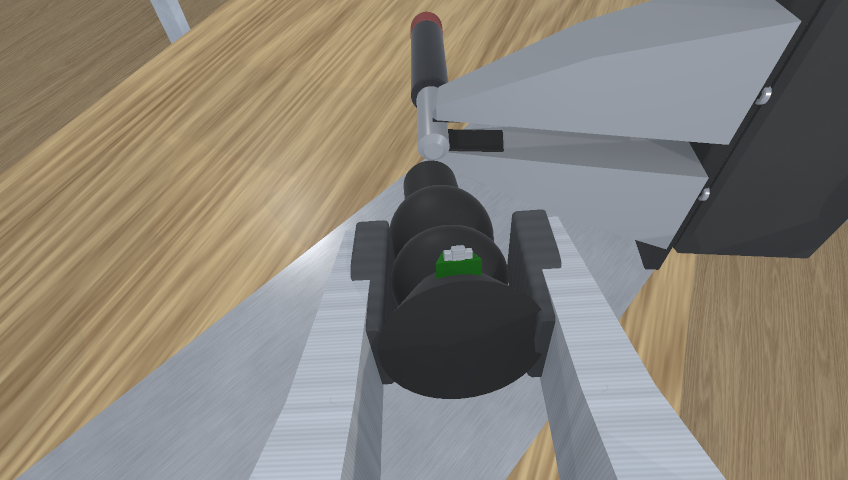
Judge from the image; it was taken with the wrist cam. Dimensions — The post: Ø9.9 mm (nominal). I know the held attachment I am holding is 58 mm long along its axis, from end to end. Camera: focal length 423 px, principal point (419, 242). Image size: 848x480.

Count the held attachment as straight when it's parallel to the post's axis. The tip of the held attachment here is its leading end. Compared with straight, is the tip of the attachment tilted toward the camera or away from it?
The tip is tilted 13° away from the camera.
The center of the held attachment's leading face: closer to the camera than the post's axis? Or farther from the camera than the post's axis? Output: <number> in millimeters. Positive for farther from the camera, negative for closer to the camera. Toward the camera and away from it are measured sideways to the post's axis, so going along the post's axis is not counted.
-2.0
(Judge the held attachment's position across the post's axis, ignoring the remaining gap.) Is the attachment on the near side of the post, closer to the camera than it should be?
Yes
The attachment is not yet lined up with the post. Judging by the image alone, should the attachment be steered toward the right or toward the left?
Toward the right
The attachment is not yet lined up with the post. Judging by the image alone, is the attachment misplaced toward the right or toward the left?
Toward the left
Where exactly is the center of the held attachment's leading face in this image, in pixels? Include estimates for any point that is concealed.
(429, 184)
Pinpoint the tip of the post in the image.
(433, 151)
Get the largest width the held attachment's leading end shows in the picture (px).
53 px
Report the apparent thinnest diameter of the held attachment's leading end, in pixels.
47 px
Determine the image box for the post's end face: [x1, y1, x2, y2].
[424, 143, 443, 159]
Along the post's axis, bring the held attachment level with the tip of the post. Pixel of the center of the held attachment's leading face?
(428, 146)
